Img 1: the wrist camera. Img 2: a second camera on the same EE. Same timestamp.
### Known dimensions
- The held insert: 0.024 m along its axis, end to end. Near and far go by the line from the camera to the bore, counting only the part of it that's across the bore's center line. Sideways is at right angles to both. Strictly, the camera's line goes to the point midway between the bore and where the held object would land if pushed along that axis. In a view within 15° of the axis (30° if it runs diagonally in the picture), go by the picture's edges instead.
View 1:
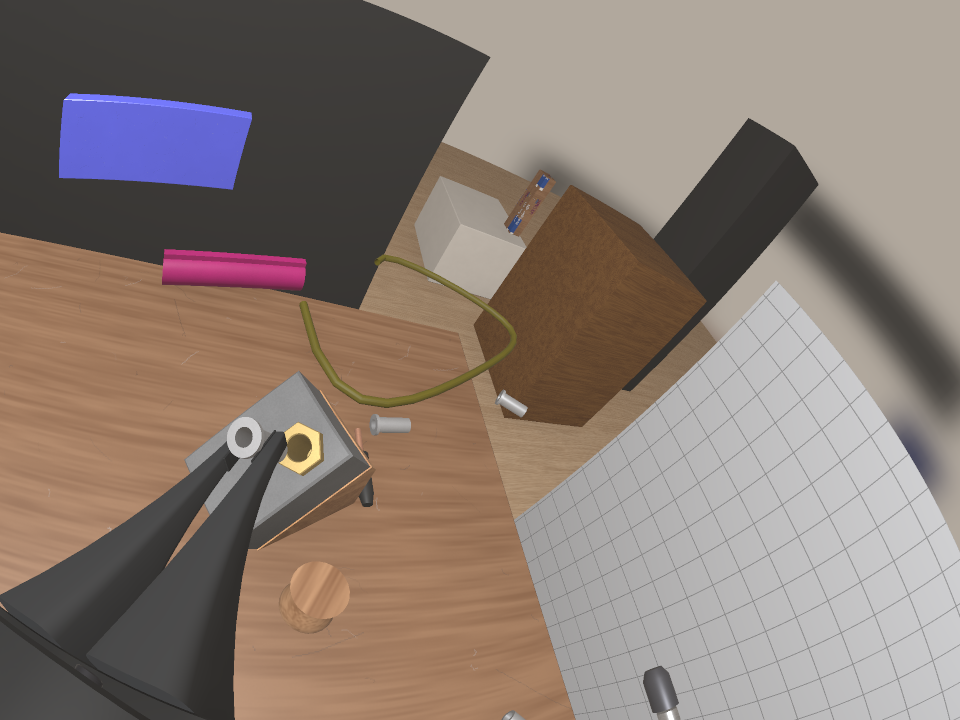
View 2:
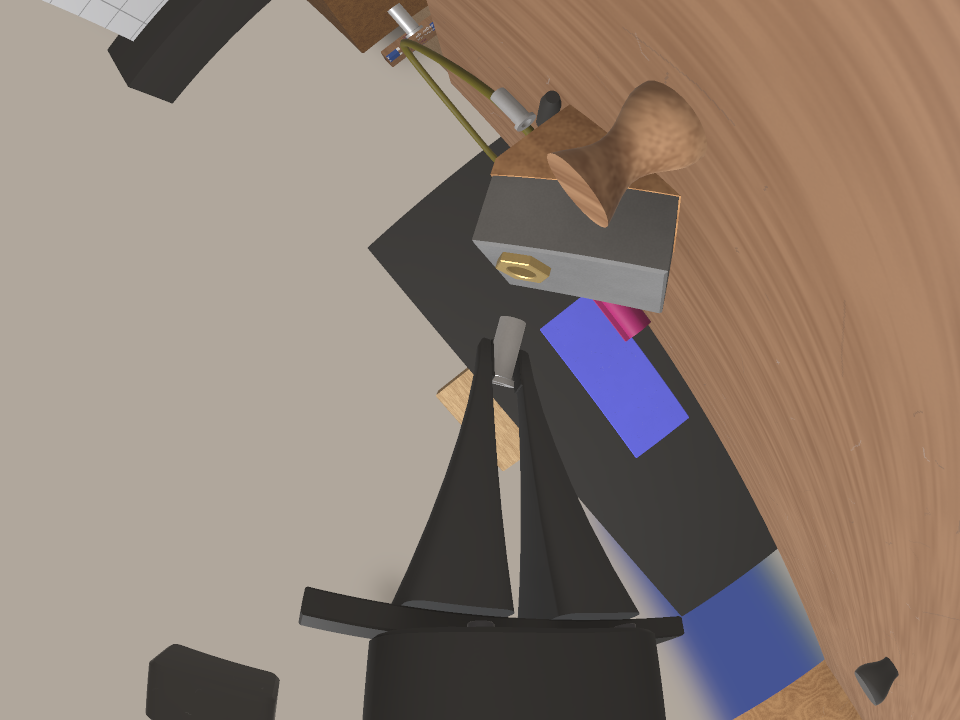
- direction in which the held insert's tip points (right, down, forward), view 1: [0.00, 0.35, 0.94]
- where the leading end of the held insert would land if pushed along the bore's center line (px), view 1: [296, 459]
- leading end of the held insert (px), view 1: [275, 450]
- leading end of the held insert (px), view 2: [513, 320]
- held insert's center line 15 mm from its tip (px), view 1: [256, 442]
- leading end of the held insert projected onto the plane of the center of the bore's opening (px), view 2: [526, 270]
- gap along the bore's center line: 20 mm
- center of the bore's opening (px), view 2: [521, 272]
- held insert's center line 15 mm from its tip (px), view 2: [502, 359]
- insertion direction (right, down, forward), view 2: [0.27, -0.96, 0.08]
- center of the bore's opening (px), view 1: [298, 447]
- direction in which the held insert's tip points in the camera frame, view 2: [0.27, -0.96, 0.11]
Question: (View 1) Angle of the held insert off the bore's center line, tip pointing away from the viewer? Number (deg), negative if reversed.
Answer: 1
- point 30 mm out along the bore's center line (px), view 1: [265, 429]
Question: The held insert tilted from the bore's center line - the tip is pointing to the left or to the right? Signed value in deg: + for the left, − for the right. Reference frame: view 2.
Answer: 1
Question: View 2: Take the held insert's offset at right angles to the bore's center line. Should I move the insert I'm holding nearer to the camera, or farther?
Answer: I should move it farther.
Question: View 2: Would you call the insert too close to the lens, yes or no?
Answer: Yes
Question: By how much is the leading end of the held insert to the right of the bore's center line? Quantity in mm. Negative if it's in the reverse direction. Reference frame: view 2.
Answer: 2
